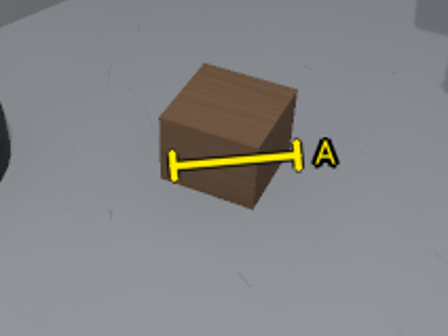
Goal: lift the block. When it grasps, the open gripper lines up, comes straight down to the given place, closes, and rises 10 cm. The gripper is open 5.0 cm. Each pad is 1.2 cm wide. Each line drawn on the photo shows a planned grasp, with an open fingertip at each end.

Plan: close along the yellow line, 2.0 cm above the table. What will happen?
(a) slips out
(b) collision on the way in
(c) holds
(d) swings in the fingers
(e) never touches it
a
